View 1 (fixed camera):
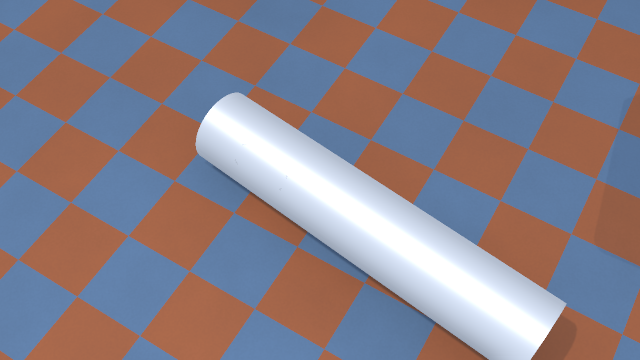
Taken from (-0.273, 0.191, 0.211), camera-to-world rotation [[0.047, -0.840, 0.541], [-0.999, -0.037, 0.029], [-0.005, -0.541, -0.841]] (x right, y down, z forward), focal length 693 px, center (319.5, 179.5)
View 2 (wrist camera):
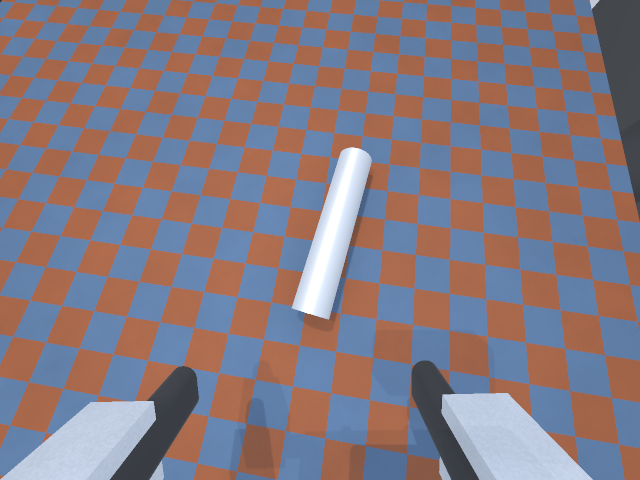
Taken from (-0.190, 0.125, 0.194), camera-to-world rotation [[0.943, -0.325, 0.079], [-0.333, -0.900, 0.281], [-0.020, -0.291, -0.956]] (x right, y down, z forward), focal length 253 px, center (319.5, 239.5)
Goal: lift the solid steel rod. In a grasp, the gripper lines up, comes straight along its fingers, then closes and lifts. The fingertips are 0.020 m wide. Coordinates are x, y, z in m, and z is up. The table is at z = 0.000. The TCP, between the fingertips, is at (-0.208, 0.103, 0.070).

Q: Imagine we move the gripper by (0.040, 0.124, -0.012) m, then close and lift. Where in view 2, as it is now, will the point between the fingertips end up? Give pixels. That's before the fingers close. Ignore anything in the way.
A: (303, 147)

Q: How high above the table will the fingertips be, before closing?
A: 0.058 m

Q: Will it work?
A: No.

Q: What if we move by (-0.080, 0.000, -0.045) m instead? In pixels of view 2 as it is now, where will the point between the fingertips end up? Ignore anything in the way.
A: (180, 413)

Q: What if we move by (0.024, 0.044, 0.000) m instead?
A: (321, 270)
